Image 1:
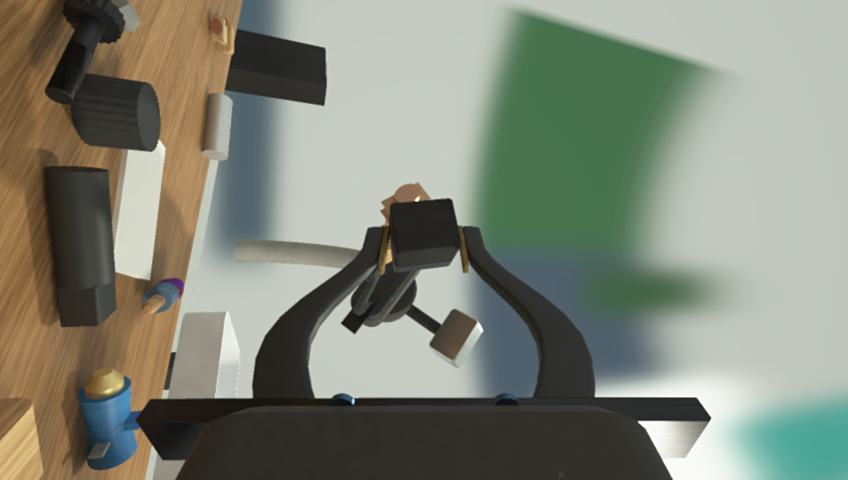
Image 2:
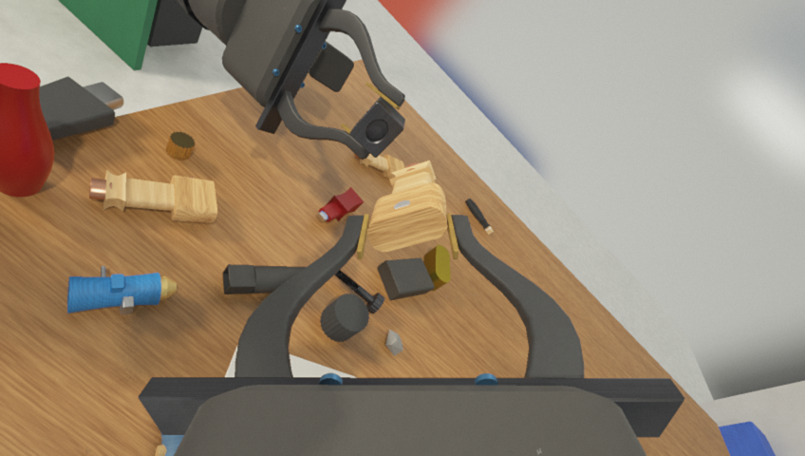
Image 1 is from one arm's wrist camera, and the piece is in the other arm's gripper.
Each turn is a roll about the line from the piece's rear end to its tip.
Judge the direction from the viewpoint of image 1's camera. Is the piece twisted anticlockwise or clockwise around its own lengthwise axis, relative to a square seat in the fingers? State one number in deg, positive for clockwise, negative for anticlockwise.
+19.4
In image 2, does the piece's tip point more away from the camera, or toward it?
away
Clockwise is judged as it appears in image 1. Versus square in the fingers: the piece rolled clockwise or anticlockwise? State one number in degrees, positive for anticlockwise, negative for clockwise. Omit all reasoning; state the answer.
-19.4
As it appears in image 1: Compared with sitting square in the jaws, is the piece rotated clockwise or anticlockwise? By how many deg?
clockwise, 19.4°
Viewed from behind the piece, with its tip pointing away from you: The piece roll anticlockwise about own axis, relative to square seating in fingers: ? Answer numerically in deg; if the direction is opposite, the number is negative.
+19.4
